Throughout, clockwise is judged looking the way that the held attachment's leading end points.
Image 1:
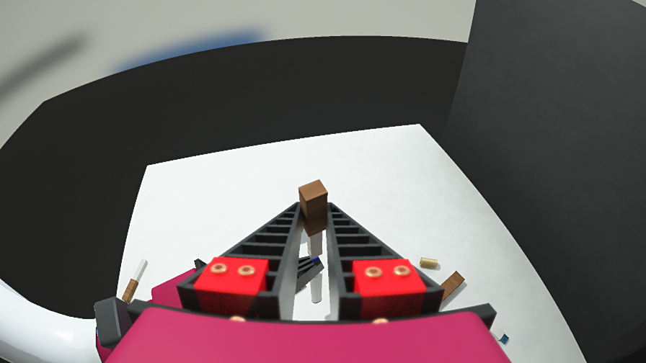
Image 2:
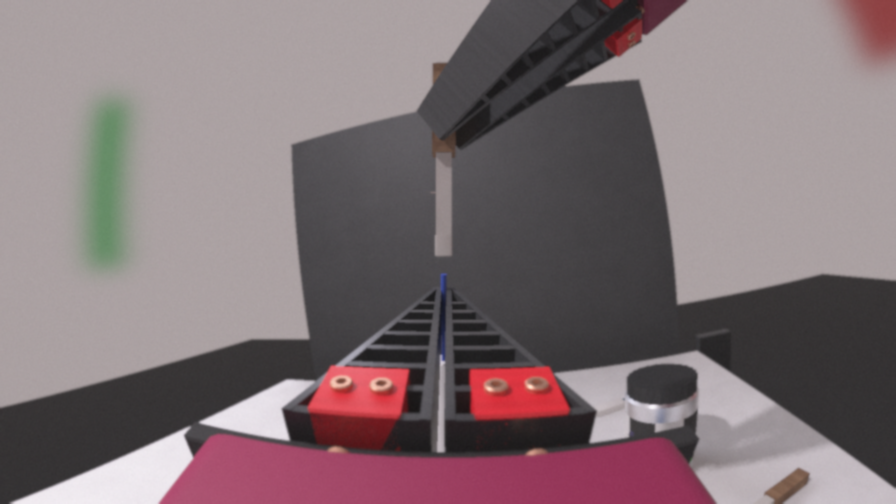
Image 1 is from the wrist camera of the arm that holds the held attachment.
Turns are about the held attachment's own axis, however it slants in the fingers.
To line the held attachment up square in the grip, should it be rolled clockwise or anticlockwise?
Clockwise
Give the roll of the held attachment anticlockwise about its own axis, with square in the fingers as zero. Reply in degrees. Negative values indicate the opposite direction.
27
